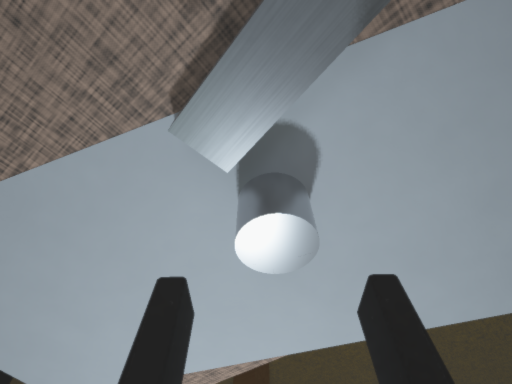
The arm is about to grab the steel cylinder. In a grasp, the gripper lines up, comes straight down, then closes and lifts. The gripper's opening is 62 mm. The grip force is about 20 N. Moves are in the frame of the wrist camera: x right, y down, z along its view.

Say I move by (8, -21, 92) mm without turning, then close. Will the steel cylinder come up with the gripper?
Yes

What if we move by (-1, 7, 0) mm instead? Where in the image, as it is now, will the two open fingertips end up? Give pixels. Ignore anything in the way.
(188, 315) and (359, 313)

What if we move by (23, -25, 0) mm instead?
(254, 228) and (425, 226)
